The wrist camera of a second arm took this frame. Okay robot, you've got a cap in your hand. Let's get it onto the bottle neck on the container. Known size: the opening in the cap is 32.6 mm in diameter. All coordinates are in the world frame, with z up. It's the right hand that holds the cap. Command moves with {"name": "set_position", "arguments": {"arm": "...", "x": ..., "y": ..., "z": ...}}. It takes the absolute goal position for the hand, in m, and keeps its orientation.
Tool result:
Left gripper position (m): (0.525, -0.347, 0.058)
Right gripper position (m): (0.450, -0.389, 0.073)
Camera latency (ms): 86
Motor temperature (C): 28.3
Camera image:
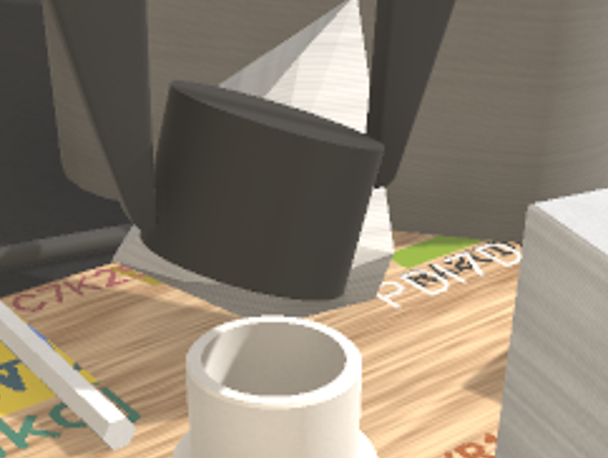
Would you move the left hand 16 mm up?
{"name": "set_position", "arguments": {"arm": "left", "x": 0.525, "y": -0.347, "z": 0.074}}
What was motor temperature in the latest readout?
28.3 C
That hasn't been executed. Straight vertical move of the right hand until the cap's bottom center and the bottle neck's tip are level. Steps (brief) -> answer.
Now at (0.450, -0.389, 0.073)
Move by (0.000, 0.000, -0.017)
x: 0.450 + 0.000 = 0.450
y: -0.389 + 0.000 = -0.389
z: 0.073 - 0.017 = 0.056
=> {"name": "set_position", "arguments": {"arm": "right", "x": 0.450, "y": -0.389, "z": 0.056}}
